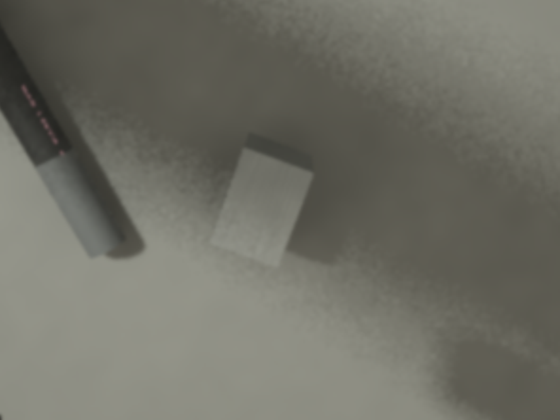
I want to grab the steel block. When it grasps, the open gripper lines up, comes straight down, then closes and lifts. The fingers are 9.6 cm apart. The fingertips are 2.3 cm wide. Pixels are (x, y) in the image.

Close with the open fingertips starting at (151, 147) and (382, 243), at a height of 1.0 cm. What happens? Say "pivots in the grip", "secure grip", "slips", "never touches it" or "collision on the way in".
secure grip
